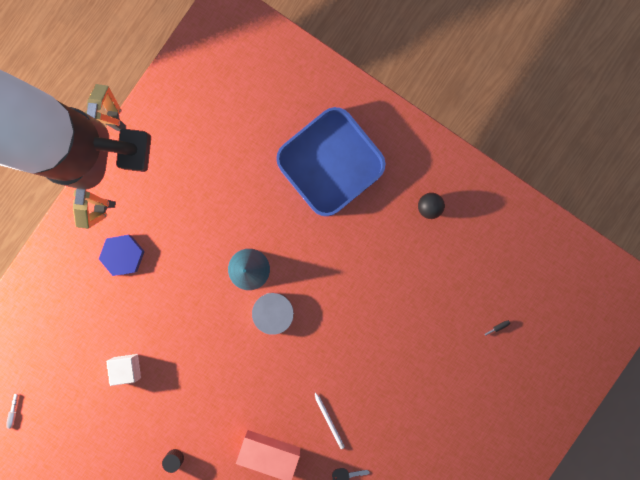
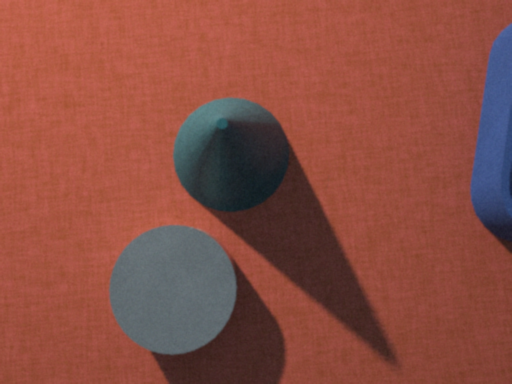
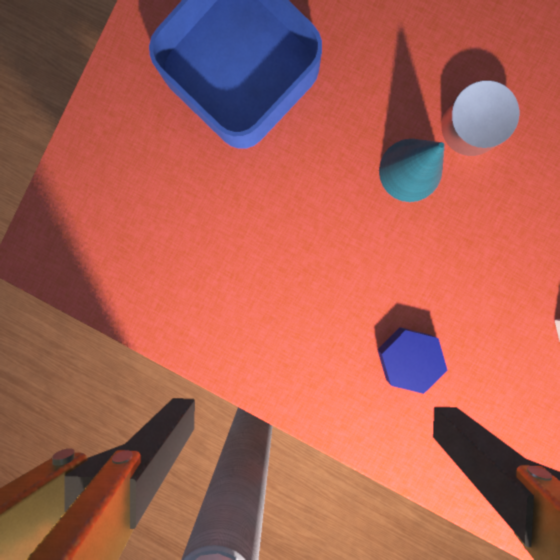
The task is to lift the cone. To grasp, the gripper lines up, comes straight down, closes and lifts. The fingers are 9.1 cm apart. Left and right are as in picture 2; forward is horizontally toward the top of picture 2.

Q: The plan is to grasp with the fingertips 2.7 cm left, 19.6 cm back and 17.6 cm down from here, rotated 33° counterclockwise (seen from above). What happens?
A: It slips out as the fingers close.
